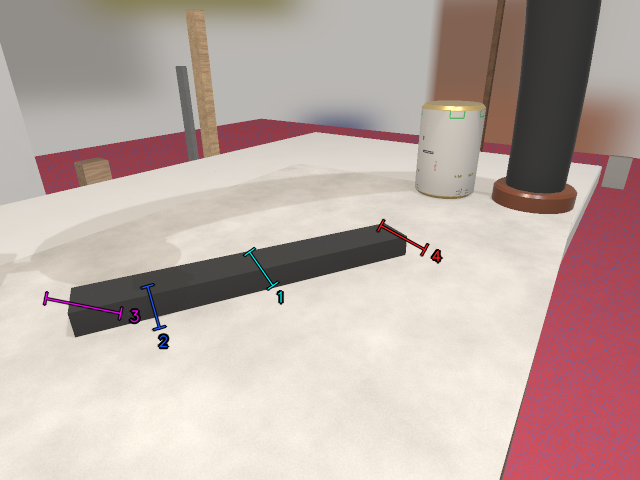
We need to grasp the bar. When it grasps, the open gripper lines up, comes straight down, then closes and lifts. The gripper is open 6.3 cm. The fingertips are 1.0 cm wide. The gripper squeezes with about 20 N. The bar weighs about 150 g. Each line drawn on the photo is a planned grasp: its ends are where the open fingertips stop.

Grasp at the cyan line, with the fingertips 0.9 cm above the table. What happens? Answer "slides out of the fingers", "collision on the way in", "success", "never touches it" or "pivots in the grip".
success
